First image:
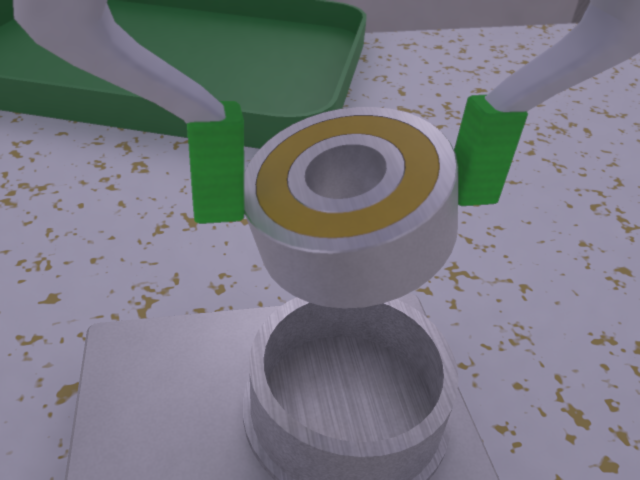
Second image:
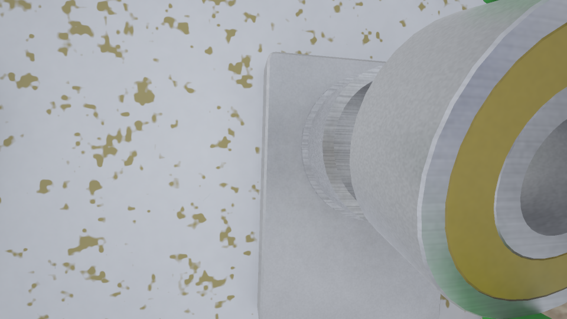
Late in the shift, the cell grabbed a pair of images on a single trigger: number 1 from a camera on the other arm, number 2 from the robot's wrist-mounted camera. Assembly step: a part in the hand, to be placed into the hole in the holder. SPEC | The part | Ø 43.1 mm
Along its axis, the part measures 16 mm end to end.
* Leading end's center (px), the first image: (356, 227)
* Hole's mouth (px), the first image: (353, 360)
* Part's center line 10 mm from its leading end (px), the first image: (349, 194)
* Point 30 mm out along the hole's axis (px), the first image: (367, 269)
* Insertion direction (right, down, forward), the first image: [-0.05, 0.76, 0.65]
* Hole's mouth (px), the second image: (402, 146)
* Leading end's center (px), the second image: (462, 144)
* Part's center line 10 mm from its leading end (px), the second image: (521, 160)
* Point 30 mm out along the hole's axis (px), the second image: (493, 143)
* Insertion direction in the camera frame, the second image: [-0.16, -0.02, 0.99]
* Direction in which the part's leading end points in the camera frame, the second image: [-0.22, -0.28, 0.94]
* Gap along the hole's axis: 33.3 mm
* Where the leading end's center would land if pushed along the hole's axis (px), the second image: (371, 146)
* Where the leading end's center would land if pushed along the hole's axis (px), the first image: (342, 330)
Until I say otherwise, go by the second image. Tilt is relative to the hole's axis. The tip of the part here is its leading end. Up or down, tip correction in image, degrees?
Down 15°
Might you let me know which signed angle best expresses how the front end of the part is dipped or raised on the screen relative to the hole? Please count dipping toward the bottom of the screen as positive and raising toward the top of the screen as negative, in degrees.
-15°
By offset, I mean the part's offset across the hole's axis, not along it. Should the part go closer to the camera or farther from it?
Farther
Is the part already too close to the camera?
Yes
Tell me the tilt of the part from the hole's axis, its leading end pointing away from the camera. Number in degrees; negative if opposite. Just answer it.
-3
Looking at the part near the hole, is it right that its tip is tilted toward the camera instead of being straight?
Yes
